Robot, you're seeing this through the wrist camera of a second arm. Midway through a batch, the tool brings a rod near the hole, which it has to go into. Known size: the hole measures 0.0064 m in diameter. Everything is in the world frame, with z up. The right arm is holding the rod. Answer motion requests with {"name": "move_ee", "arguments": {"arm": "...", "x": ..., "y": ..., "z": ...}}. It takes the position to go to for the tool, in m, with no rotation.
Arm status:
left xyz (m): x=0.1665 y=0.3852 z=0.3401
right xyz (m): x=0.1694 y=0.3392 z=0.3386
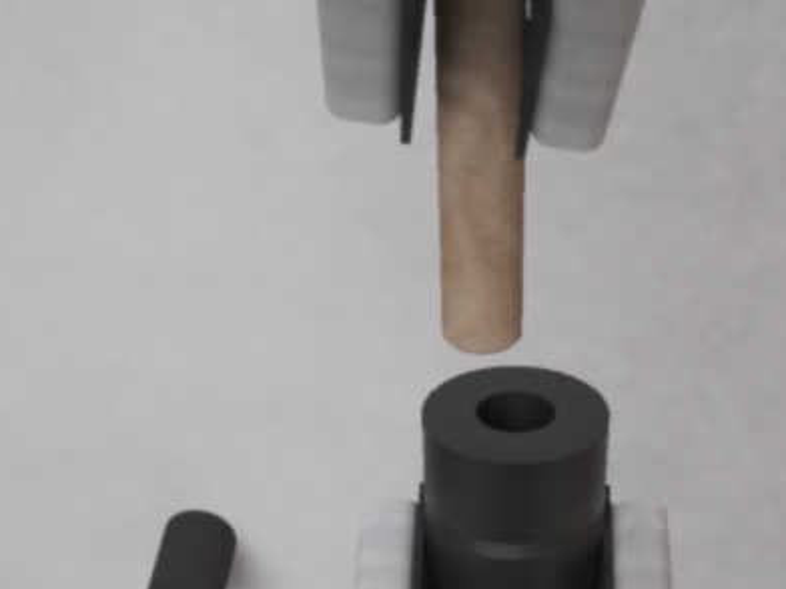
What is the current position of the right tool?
x=0.1694 y=0.3392 z=0.3386
